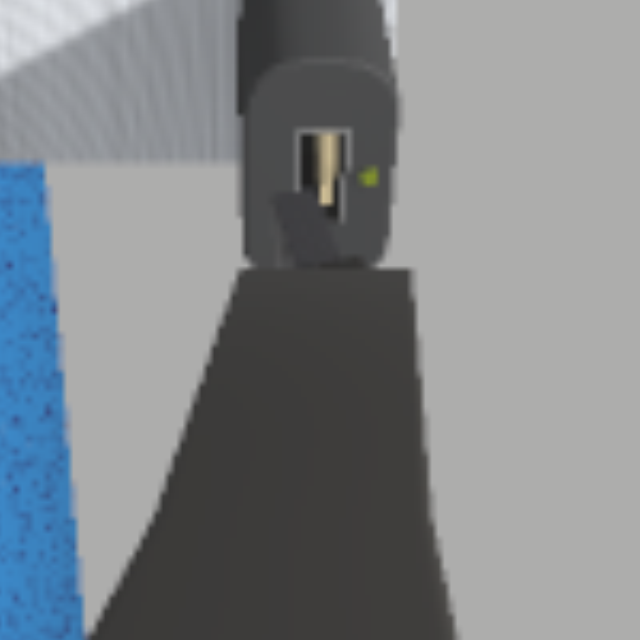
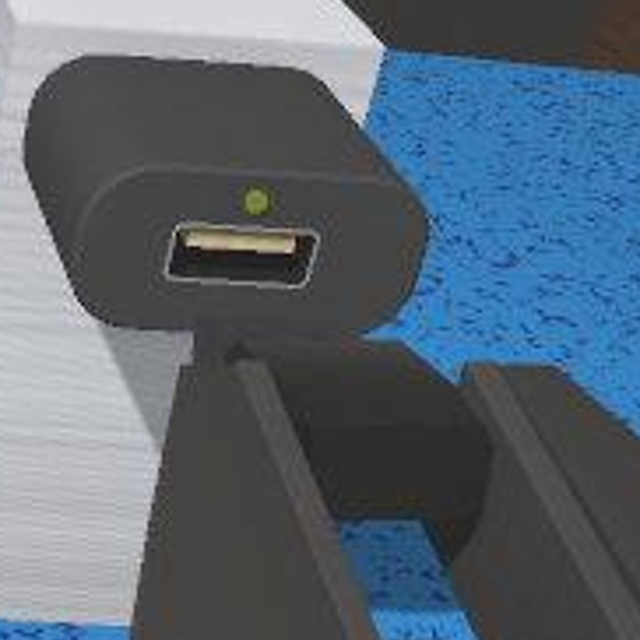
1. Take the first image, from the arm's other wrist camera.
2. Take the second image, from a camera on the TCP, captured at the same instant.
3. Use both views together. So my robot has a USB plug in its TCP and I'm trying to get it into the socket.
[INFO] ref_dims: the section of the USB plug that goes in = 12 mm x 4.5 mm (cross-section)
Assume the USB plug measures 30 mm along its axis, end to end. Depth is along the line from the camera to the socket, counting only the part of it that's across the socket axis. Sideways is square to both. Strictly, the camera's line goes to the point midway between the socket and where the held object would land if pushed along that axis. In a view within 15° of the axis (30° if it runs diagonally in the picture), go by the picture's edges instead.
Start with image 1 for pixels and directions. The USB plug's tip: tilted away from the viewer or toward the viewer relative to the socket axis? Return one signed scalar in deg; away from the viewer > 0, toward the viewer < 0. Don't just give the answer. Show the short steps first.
Tip at (294, 234)
10 mm back along its center line: (319, 299)
If it were straight, that would be at (299, 300)
The difference has a component of 1.6 px away from the viewer
At about 7.44 px/mm, that's 1.6 / 7.44 = 0.2 mm
Its back end leans asin(0.2 / 10) = 1° that way, so its tip points toward the viewer
Answer: -1
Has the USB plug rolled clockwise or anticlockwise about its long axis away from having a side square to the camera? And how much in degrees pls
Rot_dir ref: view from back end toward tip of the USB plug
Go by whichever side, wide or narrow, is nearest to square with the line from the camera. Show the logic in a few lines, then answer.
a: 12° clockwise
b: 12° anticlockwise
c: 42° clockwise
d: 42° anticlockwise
Across its tip, its midline runs from (273, 238) to (316, 229)
Square to the camera, that would run from (274, 241) to (315, 226)
So it's rolled about 12° clockwise
Answer: a
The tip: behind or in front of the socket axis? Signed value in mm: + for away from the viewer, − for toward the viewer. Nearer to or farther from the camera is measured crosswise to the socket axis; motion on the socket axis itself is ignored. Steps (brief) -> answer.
Image 1: tip at (294, 234), socket at (320, 175)
Image 2: tip at (262, 340), socket at (241, 255)
Let g be the gap along the axis, d the offset away from image 1's camera, and s the offset to the right in image 1
s ≈ -3.2 mm
In image 1 it looks 5.7 mm out along the axis: 0.62 g + 0.78 d + 0.01 s = 5.7
In image 2 it looks -2.1 mm across the axis (right is positive): 0.84 d + 0.55 s = -2.1
Solving: g = 9.8 mm, d = -0.4 mm
Answer: -0.4
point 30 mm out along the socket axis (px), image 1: (340, 376)
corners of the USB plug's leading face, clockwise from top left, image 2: (194, 315), (334, 314), (328, 364), (189, 366)
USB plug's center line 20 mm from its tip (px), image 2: (345, 422)
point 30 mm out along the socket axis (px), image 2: (345, 432)
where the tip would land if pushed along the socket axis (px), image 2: (232, 288)
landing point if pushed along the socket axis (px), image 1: (290, 175)
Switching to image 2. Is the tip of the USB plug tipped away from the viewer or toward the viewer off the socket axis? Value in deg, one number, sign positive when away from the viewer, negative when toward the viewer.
9
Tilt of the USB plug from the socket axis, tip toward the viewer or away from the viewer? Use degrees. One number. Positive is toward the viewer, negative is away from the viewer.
-9
